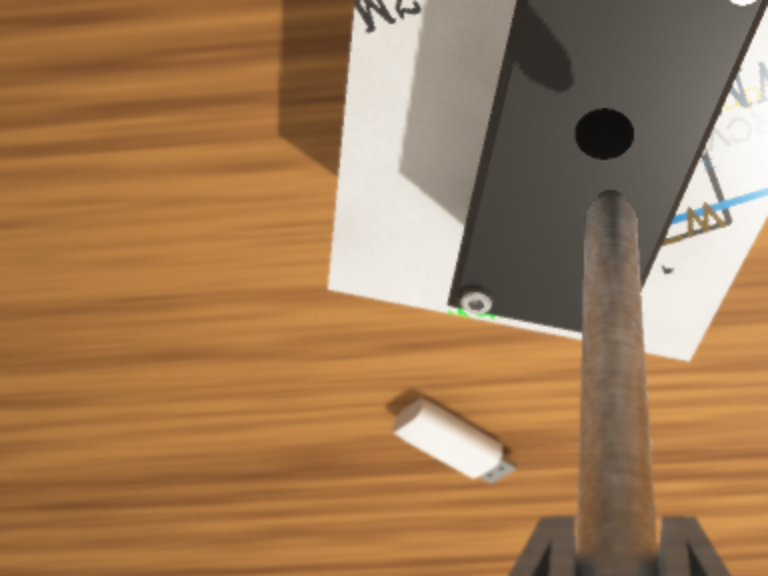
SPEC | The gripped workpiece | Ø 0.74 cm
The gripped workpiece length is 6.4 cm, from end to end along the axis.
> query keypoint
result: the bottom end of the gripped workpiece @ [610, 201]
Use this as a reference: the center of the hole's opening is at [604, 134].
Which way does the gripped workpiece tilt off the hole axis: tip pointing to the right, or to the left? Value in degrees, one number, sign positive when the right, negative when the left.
0
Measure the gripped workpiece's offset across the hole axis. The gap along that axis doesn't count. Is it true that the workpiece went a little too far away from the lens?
Yes
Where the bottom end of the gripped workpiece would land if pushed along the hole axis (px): [609, 140]
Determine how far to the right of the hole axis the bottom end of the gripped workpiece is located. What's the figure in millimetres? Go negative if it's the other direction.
1
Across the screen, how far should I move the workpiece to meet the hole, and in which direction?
1 mm to the left
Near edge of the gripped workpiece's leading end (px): [610, 189]
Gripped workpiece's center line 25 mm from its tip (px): [612, 323]
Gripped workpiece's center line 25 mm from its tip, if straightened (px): [612, 323]
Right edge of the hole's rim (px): [634, 134]
